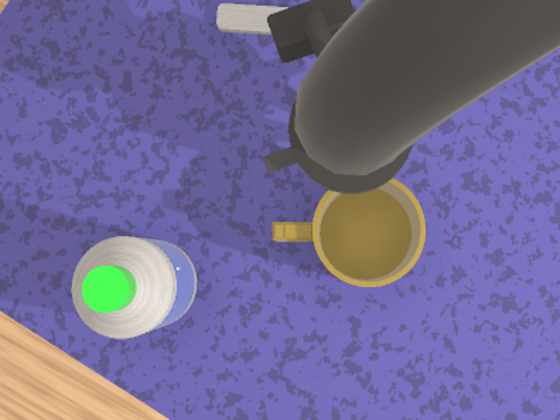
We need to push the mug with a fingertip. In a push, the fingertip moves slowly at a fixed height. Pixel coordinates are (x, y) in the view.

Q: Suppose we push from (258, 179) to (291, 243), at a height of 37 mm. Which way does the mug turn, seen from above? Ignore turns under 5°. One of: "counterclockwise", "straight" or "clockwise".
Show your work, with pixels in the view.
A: In the view, it goes mostly down.
The center of mass is at (358, 231).
The push's line passes left of the center of mass.
Pushing down, left of the center of mass, turns it counterclockwise.
Answer: counterclockwise
